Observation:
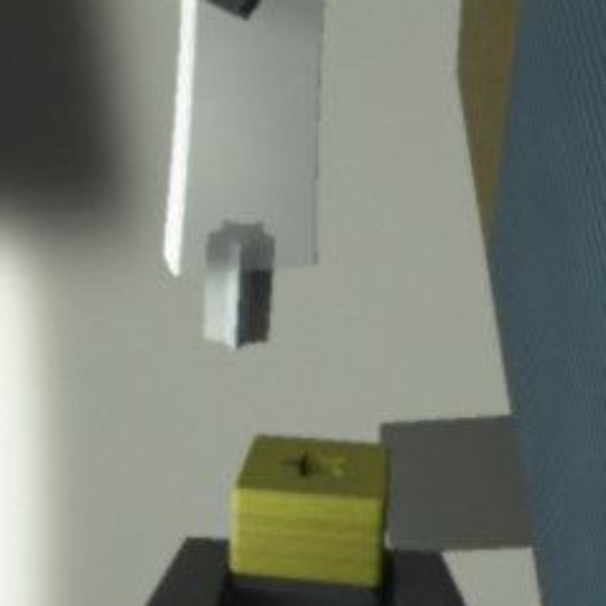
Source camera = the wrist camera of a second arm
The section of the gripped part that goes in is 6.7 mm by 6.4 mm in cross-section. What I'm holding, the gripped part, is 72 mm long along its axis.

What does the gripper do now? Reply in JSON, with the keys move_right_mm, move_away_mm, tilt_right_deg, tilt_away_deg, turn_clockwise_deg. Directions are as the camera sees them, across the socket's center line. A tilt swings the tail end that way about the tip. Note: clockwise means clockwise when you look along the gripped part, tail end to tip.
{"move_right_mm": 9.0, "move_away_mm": 3.4, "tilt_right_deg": -2, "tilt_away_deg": 12, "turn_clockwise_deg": 25}
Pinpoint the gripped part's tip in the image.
(236, 335)
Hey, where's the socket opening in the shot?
(315, 464)
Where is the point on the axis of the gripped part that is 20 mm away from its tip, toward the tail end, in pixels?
(245, 152)
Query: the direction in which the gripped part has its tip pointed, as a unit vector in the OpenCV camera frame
[-0.05, 0.88, 0.47]
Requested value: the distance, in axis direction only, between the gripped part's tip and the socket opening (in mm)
15.9
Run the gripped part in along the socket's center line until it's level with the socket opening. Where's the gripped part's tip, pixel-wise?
(234, 474)
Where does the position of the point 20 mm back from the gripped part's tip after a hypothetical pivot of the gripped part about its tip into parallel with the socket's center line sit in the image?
(239, 143)
